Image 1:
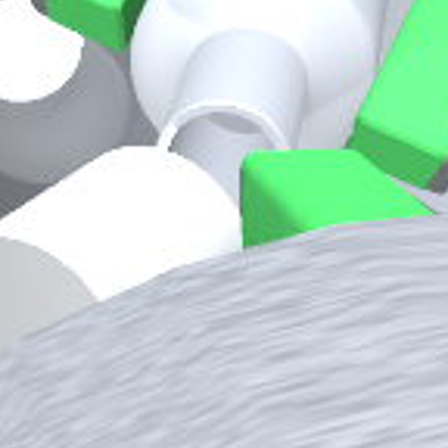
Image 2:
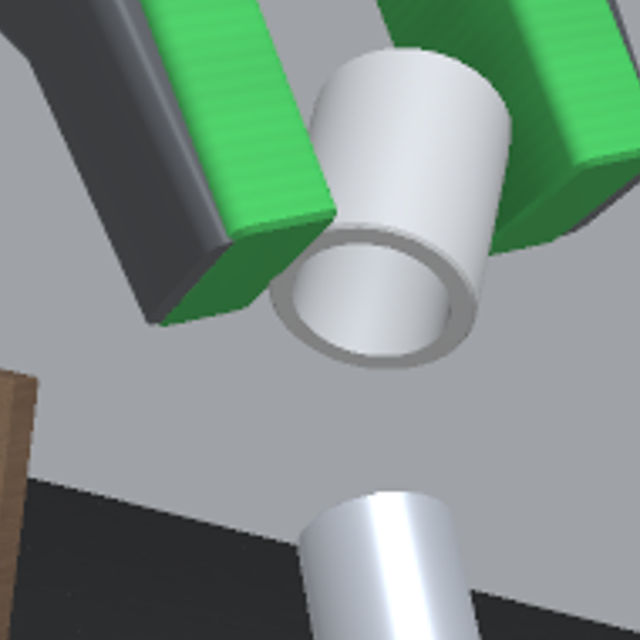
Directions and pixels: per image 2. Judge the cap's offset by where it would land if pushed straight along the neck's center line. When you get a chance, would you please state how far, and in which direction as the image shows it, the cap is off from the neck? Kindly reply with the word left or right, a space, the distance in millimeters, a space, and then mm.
right 3.2 mm

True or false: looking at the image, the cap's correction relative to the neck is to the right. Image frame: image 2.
False

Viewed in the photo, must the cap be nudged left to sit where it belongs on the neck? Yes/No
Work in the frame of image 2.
Yes

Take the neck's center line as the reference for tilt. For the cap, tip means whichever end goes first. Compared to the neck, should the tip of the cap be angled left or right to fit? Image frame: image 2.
Right.

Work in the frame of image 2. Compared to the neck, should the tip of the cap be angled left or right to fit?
Right.

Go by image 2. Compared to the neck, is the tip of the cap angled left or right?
Left.

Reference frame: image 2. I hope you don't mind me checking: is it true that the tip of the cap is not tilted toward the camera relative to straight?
No
